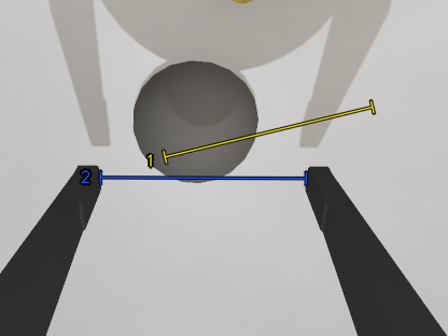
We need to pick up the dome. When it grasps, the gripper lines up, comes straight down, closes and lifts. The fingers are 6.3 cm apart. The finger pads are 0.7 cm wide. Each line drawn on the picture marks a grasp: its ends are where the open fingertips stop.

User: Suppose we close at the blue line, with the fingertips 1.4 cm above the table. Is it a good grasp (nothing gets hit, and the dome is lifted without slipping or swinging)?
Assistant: No
